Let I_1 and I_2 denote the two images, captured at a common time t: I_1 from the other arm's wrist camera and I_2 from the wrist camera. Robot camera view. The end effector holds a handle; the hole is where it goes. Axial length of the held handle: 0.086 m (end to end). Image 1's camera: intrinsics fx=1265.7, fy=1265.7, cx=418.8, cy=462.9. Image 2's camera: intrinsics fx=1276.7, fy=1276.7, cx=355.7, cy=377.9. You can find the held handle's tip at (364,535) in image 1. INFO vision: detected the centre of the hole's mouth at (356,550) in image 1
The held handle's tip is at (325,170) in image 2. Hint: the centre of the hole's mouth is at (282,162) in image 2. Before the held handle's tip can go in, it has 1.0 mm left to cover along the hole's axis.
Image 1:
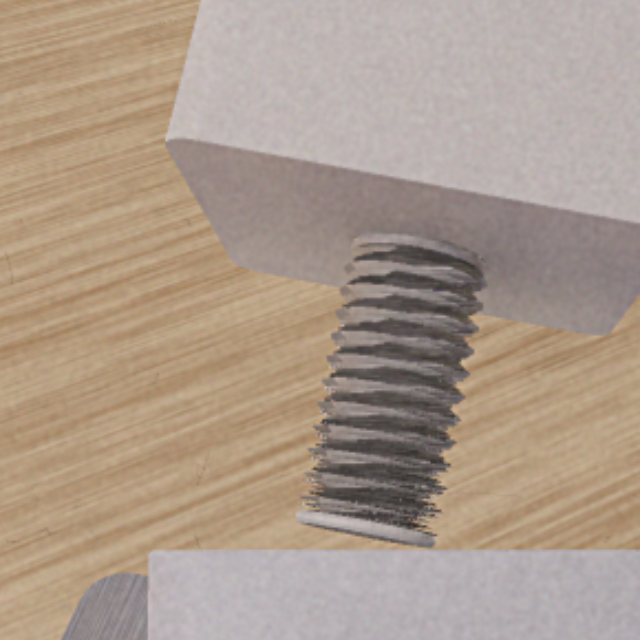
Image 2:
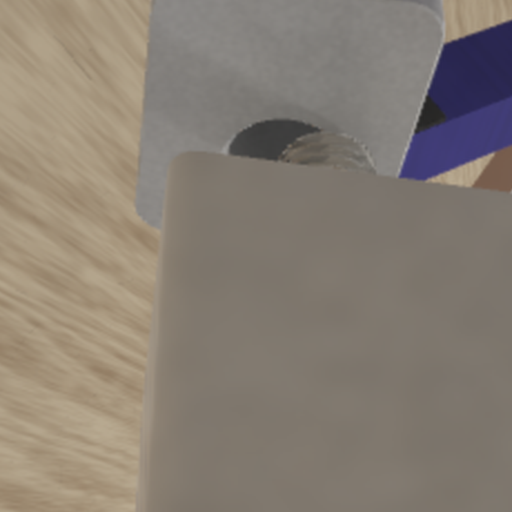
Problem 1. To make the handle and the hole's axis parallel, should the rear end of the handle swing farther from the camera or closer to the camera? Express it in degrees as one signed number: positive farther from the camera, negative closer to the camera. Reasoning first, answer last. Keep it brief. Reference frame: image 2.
Tip at (325,170)
30 mm back along its center line: (332,397)
If it were straight, that would be at (332,437)
The difference has a component of 34.6 px closer to the camera
At about 5.97 px/mm, that's 34.6 / 5.97 = 5.8 mm
Its rear end leans asin(5.8 / 30) = 11° that way, so its tip points farther from the camera
Answer: 11
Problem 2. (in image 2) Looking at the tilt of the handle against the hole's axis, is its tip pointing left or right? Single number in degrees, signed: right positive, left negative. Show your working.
Tip at (325,170)
30 mm back along its center line: (332,397)
If it were straight, that would be at (332,437)
The difference has a component of 0.1 px right
At about 11.94 px/mm, that's 0.1 / 11.94 = 0.0 mm
Its rear end leans asin(0.0 / 30) = 0° that way
Answer: 0
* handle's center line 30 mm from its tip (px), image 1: (448,111)
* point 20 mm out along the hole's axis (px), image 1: (357,270)
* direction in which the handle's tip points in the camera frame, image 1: [-0.19, 0.98, -0.10]
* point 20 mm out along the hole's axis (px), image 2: (282,331)
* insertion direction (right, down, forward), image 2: [-0.03, -0.85, 0.53]
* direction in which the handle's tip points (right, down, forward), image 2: [-0.04, -0.73, 0.68]
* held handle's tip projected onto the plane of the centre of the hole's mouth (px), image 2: (325,162)
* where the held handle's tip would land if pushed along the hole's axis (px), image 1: (364,550)
